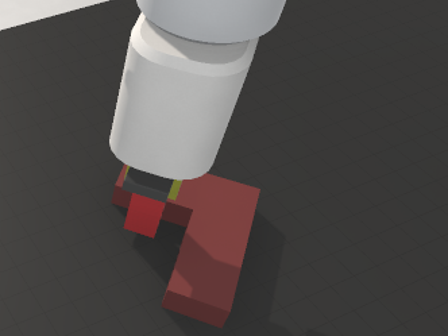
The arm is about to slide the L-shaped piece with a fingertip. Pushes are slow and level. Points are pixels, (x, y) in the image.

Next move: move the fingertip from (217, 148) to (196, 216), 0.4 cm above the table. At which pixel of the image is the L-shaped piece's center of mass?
(193, 225)

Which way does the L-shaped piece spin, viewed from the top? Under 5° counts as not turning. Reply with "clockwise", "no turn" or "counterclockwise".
no turn
